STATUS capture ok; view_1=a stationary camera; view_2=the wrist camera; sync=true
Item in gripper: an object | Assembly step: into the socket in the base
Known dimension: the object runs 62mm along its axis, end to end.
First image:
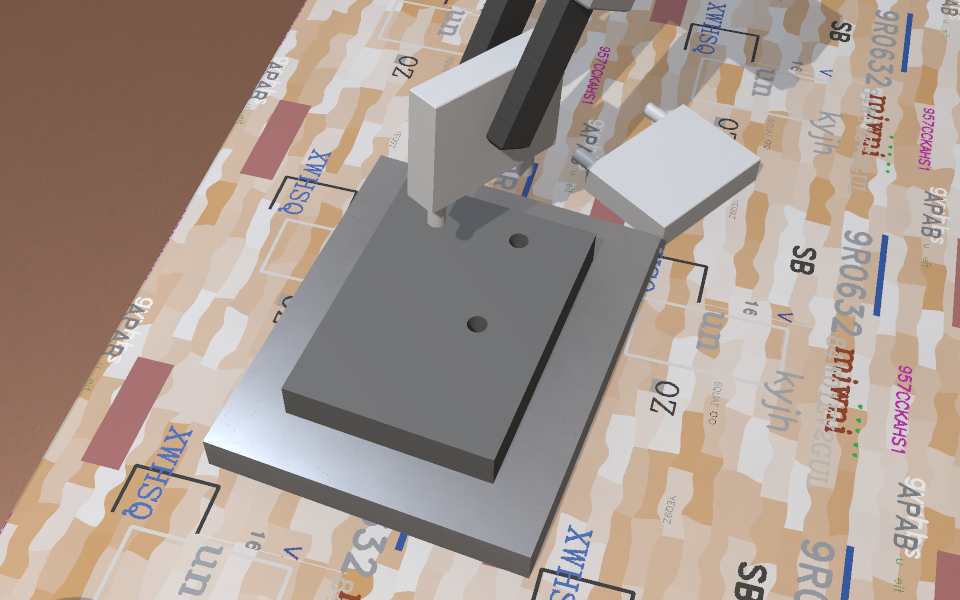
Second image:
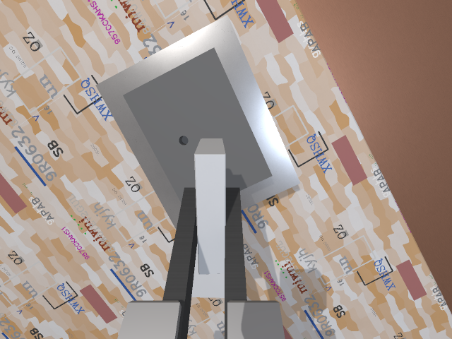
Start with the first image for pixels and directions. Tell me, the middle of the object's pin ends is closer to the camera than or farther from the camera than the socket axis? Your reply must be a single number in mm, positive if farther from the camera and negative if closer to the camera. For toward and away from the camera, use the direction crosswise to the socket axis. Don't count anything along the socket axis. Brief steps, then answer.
Leading end at (481, 196), socket at (498, 281)
Gap along the axis ≈ 31.8 mm
Pushed straight in, it lands at (480, 251)
Its miss has a component of 29.7 px farther from the camera
Scale that way ≈ 1.91 px/mm
Offset = 29.7 / 1.91 = 15.5 mm
Answer: 15.5

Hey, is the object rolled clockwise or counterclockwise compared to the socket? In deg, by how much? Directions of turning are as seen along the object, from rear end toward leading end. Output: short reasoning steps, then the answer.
Across its leading end, its midline runs from (475, 192) to (487, 201)
Matched to the socket, that would run from (473, 194) to (489, 199)
So it's rolled about 26° clockwise
Answer: clockwise, 26°

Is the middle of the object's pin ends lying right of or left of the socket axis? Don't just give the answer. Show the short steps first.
Leading end at (481, 196), socket at (498, 281)
Gap along the axis ≈ 31.8 mm
Pushed straight in, it lands at (480, 251)
Its miss has a component of 18.9 px left
Scale that way ≈ 2.51 px/mm
Offset = 18.9 / 2.51 = 7.5 mm
Answer: left

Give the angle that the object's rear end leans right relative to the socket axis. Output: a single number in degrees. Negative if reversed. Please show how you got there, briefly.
Leading end at (481, 196)
50 mm back along its center line: (488, 90)
If it were straight, that would be at (482, 99)
The difference has a component of 5.4 px right
At about 2.81 px/mm, that's 5.4 / 2.81 = 1.9 mm
Its rear end leans asin(1.9 / 50) = 2° that way, so its leading end points left
Answer: 2

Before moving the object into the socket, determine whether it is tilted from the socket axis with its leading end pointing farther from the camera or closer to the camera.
closer
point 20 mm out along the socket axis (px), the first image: (499, 248)
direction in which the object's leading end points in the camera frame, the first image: [-0.05, 0.70, 0.71]
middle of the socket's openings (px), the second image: (195, 164)
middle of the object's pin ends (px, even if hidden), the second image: (212, 178)
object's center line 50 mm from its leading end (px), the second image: (211, 208)
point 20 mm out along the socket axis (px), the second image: (192, 168)
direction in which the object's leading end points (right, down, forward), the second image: [-0.05, -0.28, 0.96]
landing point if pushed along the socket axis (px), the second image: (214, 170)

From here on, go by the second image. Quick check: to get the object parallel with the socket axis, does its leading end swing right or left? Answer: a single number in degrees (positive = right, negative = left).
3
